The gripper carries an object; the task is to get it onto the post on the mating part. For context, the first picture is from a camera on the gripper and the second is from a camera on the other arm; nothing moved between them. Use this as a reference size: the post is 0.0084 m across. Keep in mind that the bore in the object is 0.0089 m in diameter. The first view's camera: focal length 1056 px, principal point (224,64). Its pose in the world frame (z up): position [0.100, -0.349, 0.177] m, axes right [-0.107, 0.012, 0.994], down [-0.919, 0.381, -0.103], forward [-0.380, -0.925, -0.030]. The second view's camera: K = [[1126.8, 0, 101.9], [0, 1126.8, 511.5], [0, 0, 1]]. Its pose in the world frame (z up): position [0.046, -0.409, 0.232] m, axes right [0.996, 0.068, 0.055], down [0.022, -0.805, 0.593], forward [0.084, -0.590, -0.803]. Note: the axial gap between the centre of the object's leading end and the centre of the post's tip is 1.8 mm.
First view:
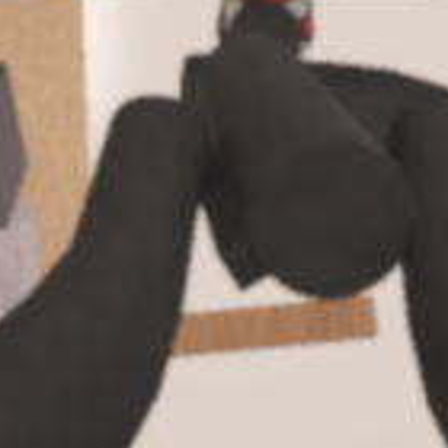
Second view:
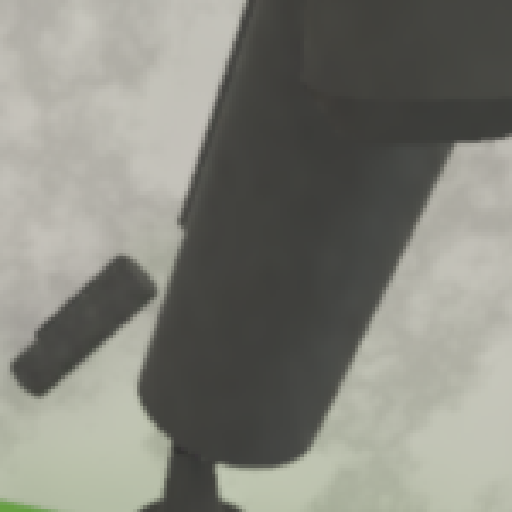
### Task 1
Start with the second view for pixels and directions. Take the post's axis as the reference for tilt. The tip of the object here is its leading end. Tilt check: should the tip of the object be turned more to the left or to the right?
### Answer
right
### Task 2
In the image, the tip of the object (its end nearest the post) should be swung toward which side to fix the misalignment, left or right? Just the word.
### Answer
right
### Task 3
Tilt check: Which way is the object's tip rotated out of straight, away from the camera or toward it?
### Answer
The tip is rotated 11.4° away from the camera.
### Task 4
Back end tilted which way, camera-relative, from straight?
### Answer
Toward the camera.
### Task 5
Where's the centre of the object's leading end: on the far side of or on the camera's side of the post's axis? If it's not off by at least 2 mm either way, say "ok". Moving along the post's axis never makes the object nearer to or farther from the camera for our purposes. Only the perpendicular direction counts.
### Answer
ok
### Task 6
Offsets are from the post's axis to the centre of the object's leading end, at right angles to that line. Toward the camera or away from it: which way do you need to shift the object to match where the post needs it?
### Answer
Toward
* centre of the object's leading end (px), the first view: (248,87)
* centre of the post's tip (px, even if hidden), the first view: (259,96)
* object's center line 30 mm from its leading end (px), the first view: (314,191)
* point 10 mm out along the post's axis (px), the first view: (254,151)
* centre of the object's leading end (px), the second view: (225,409)
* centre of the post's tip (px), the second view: (191,445)
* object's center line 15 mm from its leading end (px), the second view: (316,176)
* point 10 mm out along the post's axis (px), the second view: (192,280)
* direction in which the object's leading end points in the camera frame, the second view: [-0.23, 0.70, 0.67]
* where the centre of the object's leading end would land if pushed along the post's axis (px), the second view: (225,437)
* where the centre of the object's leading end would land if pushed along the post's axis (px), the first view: (249,78)
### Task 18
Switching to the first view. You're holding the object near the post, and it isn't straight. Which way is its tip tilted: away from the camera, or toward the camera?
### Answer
away
